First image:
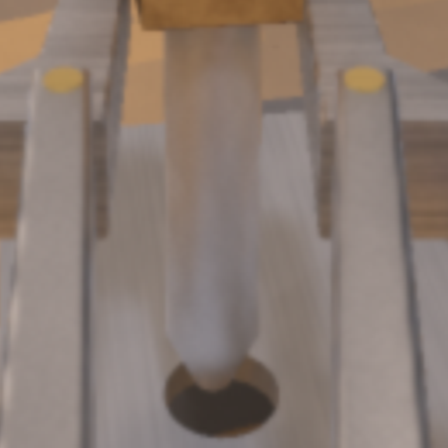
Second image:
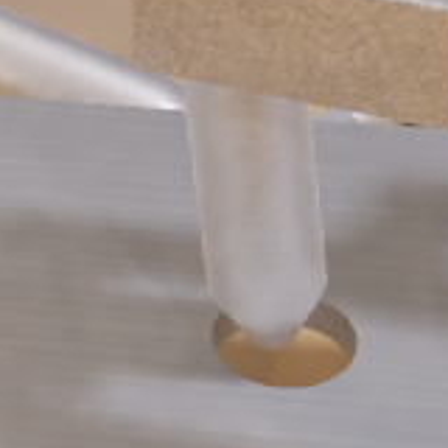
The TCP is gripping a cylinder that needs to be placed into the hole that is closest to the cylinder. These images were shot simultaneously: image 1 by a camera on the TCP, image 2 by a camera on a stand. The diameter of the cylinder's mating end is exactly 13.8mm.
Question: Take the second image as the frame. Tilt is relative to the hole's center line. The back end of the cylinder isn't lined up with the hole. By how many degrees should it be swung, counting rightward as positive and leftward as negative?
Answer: +7.2°

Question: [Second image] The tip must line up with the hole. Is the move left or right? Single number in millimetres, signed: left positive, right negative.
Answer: -1.3

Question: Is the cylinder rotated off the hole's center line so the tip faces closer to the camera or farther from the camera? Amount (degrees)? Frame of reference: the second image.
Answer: closer, 1.2°

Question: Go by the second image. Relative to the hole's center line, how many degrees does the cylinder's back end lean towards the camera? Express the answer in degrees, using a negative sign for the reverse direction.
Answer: -1.2

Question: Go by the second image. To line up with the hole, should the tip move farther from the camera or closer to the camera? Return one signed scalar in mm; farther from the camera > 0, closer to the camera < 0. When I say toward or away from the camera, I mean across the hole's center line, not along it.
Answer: 1.1

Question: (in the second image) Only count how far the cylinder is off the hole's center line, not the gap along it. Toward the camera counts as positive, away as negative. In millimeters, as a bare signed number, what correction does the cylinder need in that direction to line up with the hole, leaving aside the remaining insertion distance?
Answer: -1.1
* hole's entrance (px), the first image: (221,392)
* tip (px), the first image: (212,379)
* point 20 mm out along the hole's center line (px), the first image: (221,277)
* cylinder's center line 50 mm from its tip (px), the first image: (212,57)
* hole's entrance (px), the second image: (284,339)
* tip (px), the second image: (273,335)
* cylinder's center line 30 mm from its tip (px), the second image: (250,132)
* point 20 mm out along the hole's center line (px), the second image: (291,209)
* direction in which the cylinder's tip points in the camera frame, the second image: [0.20, 0.82, 0.54]
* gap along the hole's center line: 1.4 mm
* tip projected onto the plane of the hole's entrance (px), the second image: (273,344)
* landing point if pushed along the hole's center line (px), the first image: (212,387)

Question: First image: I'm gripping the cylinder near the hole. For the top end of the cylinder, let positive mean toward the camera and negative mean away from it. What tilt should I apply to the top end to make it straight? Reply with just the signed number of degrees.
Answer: 7.3

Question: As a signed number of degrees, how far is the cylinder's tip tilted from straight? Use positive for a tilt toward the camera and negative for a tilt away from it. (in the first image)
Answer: +7.3°

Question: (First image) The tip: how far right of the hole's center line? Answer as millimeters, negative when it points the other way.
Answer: -1.3
